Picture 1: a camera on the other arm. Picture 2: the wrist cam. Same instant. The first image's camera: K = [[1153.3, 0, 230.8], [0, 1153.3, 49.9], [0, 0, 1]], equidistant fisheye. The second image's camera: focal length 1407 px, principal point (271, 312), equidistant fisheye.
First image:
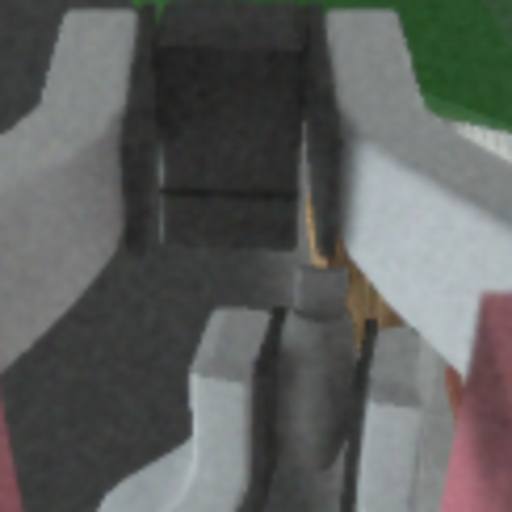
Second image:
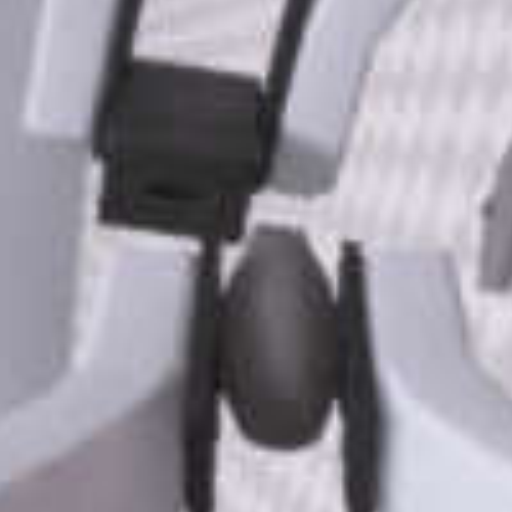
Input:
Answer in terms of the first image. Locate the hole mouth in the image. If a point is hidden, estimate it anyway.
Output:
(231, 225)
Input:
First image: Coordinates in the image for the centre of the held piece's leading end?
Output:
(322, 268)
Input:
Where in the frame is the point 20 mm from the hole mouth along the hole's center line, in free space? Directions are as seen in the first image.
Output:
(231, 366)
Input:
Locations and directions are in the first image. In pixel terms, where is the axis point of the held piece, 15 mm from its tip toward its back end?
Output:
(315, 371)
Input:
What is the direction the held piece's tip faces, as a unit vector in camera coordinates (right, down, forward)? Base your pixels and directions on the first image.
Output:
[0.00, -0.88, -0.47]
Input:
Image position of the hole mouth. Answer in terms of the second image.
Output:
(175, 195)
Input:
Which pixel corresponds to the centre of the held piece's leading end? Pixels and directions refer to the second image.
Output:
(280, 230)
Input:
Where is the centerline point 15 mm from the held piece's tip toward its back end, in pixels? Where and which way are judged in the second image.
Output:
(280, 316)
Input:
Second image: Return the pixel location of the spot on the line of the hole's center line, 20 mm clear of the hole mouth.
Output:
(157, 304)
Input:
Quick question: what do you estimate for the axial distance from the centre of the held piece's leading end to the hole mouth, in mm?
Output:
4.8
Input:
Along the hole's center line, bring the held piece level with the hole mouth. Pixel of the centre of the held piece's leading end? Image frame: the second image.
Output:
(280, 207)
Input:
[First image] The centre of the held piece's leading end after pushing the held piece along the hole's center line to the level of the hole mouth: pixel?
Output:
(324, 232)
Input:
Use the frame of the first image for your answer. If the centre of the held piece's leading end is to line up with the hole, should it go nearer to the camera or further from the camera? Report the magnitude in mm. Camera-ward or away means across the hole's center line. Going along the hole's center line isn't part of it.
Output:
0.6 mm further
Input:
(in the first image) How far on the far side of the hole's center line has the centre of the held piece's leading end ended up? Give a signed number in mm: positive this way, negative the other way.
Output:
-0.6
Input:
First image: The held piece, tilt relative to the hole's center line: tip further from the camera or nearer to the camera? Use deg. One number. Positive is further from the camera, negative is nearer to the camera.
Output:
0
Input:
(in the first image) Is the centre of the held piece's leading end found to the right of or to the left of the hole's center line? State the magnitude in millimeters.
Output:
9.5 mm right
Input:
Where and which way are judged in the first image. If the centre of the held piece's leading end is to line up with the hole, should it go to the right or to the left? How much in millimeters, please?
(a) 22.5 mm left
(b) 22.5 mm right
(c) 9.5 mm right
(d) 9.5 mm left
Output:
d
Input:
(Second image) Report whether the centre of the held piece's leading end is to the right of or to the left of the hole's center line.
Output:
right
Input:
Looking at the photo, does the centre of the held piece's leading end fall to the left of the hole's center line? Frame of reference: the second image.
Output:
no
